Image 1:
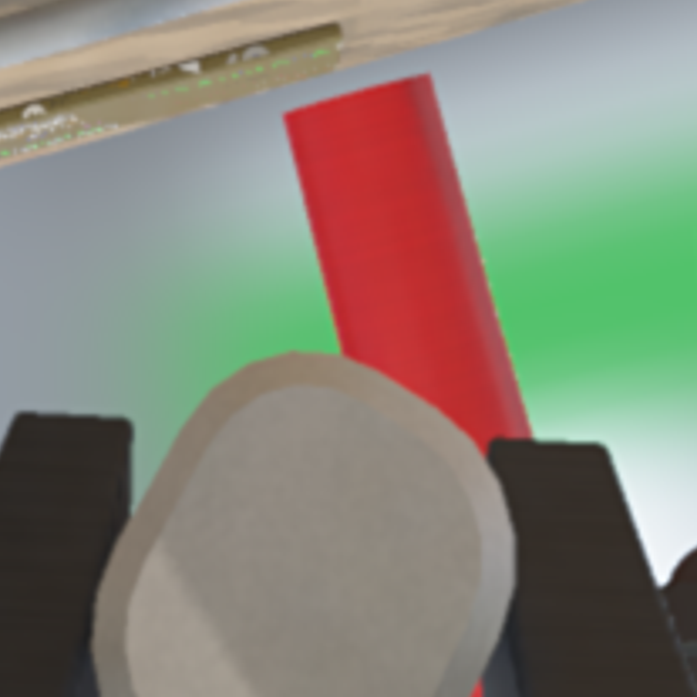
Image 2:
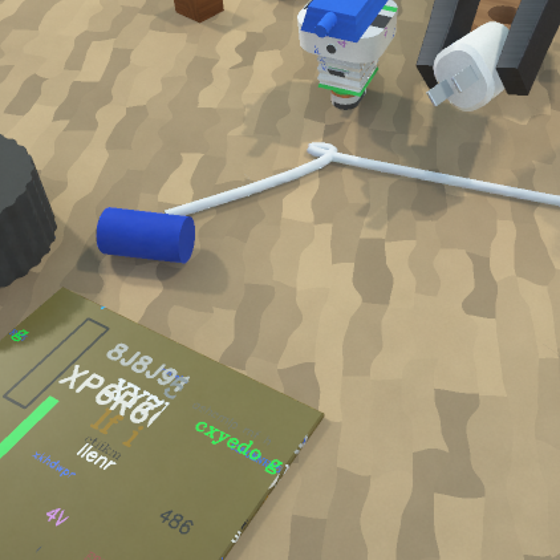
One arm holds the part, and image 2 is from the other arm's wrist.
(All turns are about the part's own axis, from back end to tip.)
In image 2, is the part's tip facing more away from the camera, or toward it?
toward
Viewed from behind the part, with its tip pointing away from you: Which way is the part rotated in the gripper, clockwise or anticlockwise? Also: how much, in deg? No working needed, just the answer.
28° clockwise
